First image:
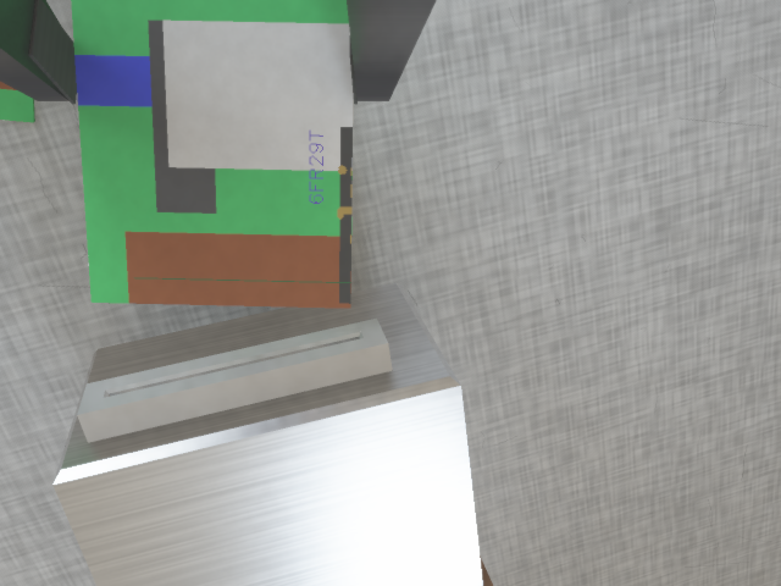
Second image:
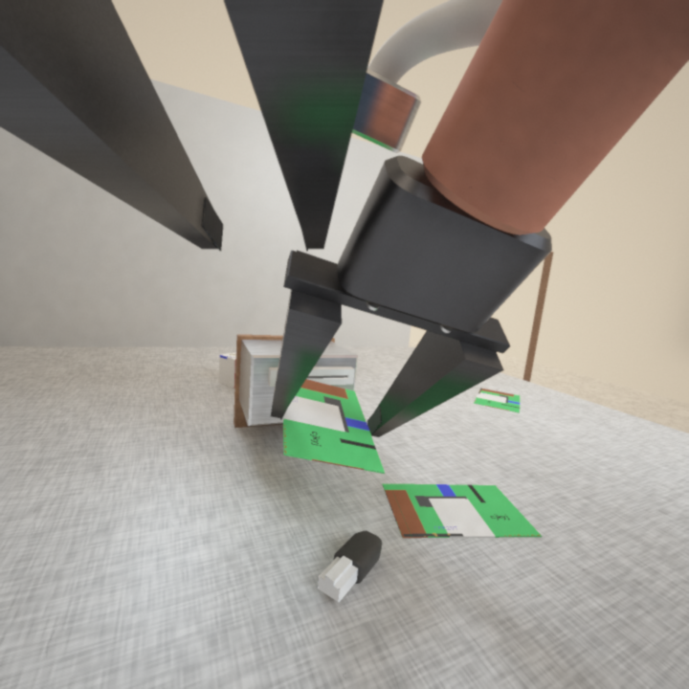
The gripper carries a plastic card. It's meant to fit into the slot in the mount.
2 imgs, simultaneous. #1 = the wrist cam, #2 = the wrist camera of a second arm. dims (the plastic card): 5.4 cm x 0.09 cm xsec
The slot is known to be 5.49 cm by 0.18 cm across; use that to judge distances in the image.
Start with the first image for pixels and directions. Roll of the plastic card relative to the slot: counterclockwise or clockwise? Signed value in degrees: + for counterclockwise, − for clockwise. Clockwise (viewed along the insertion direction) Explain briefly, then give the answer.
Across its tip, its midline runs from (98, 302) to (344, 308)
Matched to the slot, that would run from (90, 308) to (343, 302)
So it's rolled about 12° clockwise
=> -12
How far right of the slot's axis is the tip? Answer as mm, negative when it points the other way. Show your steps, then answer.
Tip at (221, 305), slot at (236, 363)
Gap along the axis ≈ 14.4 mm
Pushed straight in, it lands at (236, 363)
Its miss has a component of 0.4 px right
Scale that way ≈ 4.73 px/mm
Offset = 0.4 / 4.73 = 0.1 mm
=> 0.1
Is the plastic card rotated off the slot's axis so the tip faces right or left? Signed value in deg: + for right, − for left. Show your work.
Tip at (221, 305)
50 mm back along its center line: (214, 53)
If it were straight, that would be at (155, 57)
The difference has a component of 60.1 px right
At about 5.48 px/mm, that's 60.1 / 5.48 = 11.0 mm
Its tail end leans asin(11.0 / 50) = 13° that way, so its tip points left
=> -13
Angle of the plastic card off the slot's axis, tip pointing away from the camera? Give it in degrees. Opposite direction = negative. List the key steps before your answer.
If it were straight, the plastic card would be seen about 66° from end-on
It's seen about 77° from end-on
Its tail end leans 77 - 66 = 11° away from the camera, so its tip points toward the camera
=> -11
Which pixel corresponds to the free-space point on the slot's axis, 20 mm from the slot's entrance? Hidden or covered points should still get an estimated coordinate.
(214, 280)
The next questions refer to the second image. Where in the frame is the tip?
(320, 382)
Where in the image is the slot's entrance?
(314, 377)
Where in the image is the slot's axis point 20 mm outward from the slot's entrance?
(322, 385)
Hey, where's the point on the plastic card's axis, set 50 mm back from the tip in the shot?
(328, 423)
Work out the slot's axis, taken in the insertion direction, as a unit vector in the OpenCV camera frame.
[-0.39, -0.19, 0.90]
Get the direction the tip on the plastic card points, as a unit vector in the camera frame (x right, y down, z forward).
[-0.17, -0.38, 0.91]
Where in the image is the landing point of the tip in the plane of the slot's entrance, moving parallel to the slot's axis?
(314, 377)
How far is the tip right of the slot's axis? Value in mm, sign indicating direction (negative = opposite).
-0.1
